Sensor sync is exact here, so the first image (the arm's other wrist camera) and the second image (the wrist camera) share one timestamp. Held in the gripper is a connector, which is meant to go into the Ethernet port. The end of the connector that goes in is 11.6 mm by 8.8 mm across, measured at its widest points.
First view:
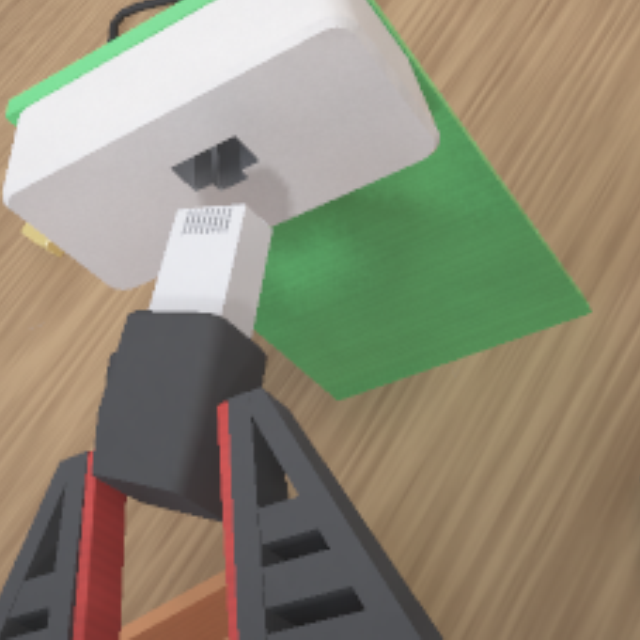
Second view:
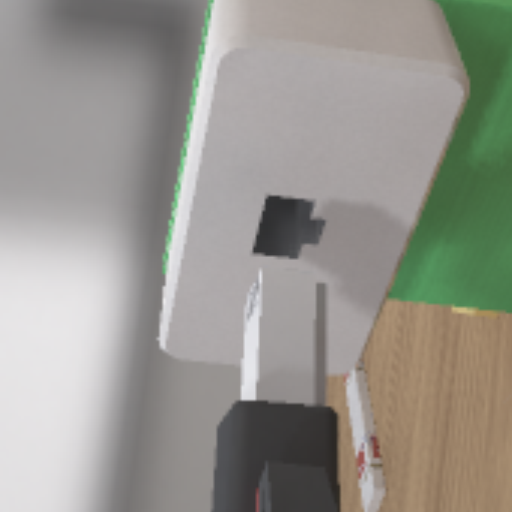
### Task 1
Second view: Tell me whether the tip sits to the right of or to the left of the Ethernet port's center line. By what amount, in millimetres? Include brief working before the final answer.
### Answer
Tip at [279, 283], Ethernet port at [283, 227]
Gap along the axis ≈ 10.8 mm
Pushed straight in, it lands at [277, 219]
Its miss has a component of 5.0 px to the left
Scale that way ≈ 7.21 px/mm
Offset = 5.0 / 7.21 = 0.7 mm
So: 0.7 mm left
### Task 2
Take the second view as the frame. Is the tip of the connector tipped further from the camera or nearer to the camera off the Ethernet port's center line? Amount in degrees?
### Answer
21 deg nearer
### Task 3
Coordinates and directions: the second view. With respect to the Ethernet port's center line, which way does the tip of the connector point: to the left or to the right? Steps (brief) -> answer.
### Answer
Tip at [279, 283]
10 mm back along its center line: [277, 368]
If it were straight, that would be at [282, 355]
The difference has a component of 5.8 px to the left
At about 8.54 px/mm, that's 5.8 / 8.54 = 0.7 mm
Its rear end leans asin(0.7 / 10) = 4° that way, so its tip points to the right
So: Right
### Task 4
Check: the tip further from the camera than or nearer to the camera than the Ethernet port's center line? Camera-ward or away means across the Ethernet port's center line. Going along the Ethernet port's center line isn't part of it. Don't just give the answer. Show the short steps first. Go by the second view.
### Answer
The second view: tip at [279, 283], Ethernet port at [283, 227]
The first view: tip at [224, 218], Ethernet port at [214, 164]
Let g be the gap along the axis, d the offset away from the second view's camera, and s the offset to the right in the second view
s ≈ -0.7 mm
In the second view it looks 6.8 mm out along the axis: 0.73 g + 0.68 d = 6.8
In the first view it looks 0.8 mm across the axis (right is positive): -0.73 d + 0.69 s = 0.8
Solving: g = 11.0 mm, d = -1.8 mm
So: Nearer
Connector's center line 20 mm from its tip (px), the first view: [186, 375]
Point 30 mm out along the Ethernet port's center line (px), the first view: [230, 367]
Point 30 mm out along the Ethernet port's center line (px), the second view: [291, 442]
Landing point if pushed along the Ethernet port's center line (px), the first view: [219, 156]
